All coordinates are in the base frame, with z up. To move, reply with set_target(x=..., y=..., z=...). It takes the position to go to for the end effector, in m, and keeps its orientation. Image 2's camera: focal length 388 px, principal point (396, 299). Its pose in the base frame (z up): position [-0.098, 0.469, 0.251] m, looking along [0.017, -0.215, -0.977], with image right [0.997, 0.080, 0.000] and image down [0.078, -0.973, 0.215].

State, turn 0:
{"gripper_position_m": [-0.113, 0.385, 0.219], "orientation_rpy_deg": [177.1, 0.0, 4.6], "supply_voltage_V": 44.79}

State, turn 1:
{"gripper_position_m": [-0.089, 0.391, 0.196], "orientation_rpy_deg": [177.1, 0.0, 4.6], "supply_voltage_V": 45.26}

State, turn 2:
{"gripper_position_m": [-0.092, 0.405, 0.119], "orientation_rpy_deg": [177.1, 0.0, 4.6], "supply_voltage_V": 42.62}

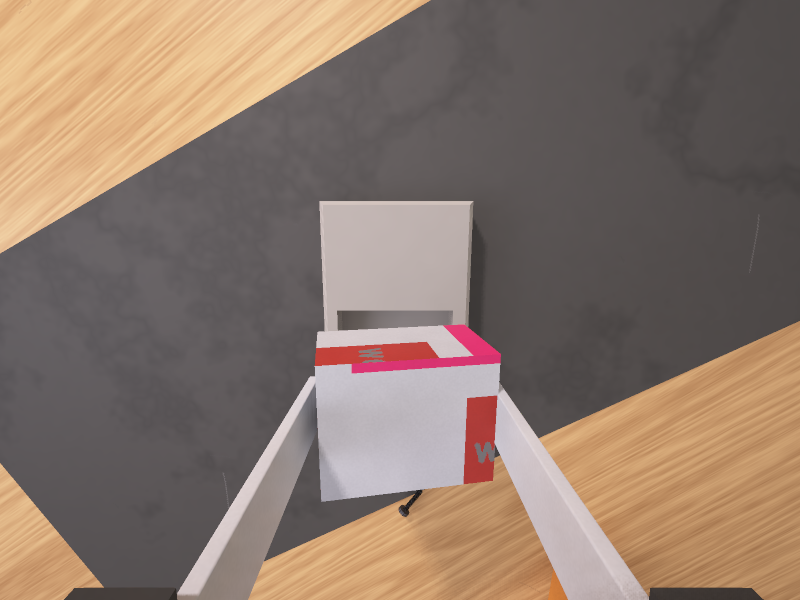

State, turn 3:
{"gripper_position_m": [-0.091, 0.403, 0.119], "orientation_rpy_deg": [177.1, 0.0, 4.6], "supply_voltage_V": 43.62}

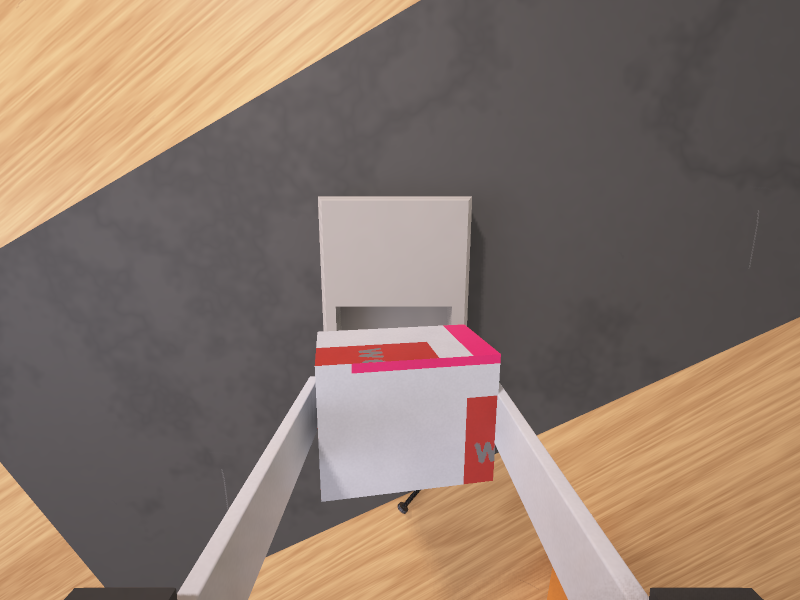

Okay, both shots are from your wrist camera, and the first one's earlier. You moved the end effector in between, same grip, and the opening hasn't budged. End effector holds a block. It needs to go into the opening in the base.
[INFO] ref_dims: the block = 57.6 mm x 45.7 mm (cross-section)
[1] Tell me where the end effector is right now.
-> [-0.091, 0.403, 0.119]

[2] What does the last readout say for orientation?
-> [177.1, 0.0, 4.6]

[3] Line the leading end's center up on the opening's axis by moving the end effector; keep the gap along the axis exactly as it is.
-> set_target(x=-0.091, y=0.399, z=0.119)

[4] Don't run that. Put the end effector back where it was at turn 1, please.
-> set_target(x=-0.089, y=0.391, z=0.196)
